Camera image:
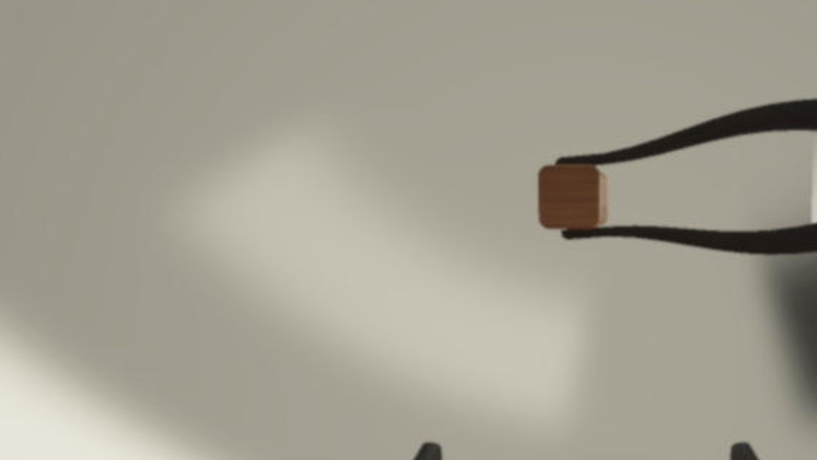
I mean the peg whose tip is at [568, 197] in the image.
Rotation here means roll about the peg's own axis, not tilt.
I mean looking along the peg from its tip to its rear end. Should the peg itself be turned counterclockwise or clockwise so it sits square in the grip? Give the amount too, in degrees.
4.6° counterclockwise
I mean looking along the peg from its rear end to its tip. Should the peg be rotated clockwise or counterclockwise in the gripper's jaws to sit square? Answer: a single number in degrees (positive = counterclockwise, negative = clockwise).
-4.6
